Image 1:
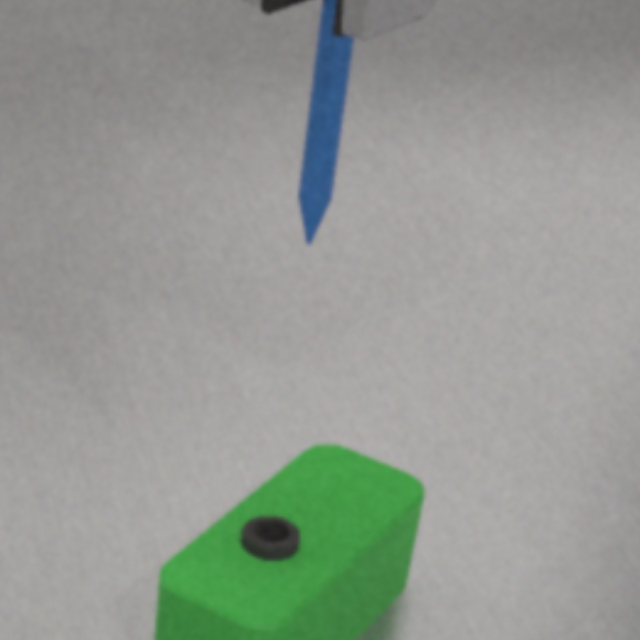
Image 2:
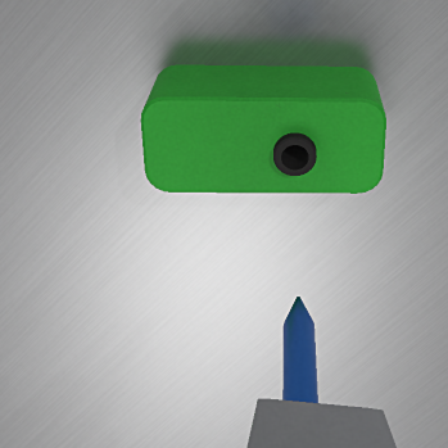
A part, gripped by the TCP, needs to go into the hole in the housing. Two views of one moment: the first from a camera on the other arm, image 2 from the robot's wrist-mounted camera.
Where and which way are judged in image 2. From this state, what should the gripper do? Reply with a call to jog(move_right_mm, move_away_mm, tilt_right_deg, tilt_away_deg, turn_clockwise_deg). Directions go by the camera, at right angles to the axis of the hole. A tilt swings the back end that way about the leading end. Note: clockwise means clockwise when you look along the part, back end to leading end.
jog(-0.1, 0.0, 0, 0, 0)
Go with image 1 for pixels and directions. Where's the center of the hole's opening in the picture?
[271, 531]
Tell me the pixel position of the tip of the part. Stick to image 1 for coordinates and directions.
[308, 243]
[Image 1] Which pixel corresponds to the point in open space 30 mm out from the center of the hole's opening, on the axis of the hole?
[291, 376]
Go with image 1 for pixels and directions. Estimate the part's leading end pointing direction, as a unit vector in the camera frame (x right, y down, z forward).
[0.00, 0.78, 0.62]
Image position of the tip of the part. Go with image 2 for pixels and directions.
[298, 298]
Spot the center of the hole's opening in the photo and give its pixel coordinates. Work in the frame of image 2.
[295, 157]
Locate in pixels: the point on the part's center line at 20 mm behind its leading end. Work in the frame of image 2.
[300, 382]
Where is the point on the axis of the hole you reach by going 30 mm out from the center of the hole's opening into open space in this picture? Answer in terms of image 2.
[296, 226]
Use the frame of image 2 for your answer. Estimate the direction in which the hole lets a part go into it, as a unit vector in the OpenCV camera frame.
[-0.03, -0.43, 0.90]
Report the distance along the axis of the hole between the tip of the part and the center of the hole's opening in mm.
52.7 mm
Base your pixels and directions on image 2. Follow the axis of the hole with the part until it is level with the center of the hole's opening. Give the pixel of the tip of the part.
[295, 157]
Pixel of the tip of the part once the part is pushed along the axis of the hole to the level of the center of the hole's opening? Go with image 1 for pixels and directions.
[271, 531]
